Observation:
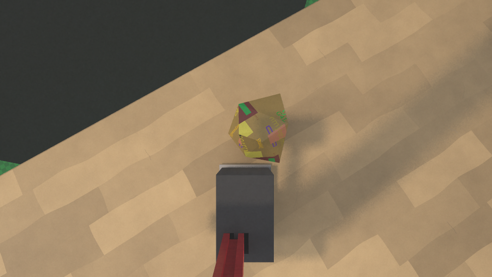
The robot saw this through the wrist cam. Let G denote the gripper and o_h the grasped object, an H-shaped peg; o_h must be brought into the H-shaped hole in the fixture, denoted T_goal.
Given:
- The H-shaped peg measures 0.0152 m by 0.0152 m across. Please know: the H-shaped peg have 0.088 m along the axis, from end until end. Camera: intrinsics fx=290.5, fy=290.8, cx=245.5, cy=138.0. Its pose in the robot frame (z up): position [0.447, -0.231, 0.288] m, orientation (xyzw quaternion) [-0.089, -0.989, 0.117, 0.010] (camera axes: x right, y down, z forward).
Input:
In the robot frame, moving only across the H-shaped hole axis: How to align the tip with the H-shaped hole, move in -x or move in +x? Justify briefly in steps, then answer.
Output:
Move right ≈ 3.1 mm, along [-0.96, 0.27, -0.02]
Move away from the camera ≈ -0.2 mm, along [0.27, 0.94, -0.23]
x: 3.1 × -0.96 + -0.2 × 0.27 = -3.0 mm
Answer: -x

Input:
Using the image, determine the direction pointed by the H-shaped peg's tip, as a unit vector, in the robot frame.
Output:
[-0.04, -0.22, -0.97]

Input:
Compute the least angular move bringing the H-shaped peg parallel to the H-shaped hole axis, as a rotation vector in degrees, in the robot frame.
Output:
[-1, 0, 0]

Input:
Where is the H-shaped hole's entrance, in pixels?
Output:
[238, 243]

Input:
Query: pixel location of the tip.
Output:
[233, 243]

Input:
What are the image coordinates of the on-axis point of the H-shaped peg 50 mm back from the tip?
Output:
[229, 273]

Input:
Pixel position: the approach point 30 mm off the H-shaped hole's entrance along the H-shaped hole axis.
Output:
[236, 260]

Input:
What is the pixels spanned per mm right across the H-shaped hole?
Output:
1.3

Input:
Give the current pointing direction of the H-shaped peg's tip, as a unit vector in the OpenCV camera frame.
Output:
[0.01, 0.01, 1.00]

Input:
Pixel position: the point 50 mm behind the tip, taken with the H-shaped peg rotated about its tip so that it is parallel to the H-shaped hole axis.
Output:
[230, 274]

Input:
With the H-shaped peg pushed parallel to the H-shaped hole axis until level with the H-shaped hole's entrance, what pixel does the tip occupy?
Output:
[233, 243]
